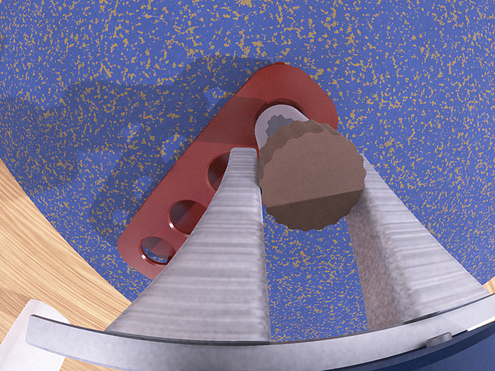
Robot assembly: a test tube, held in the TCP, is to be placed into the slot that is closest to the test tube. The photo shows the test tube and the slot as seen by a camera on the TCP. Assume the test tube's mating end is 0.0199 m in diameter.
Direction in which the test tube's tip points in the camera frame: [-0.05, -0.45, 0.89]
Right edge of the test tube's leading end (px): (303, 130)
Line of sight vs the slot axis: 15°
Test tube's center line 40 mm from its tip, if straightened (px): (295, 171)

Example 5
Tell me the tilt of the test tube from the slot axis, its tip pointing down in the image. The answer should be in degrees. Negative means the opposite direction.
0
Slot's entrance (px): (281, 125)

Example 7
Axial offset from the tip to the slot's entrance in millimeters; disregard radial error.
Can't tell exactly when looking along the axis: about 5 to 17 mm. A side view would settle it.
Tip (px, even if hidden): (280, 129)

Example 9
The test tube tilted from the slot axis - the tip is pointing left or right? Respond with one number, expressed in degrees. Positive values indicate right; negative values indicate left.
-5
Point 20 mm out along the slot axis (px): (286, 139)
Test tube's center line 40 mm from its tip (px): (307, 172)
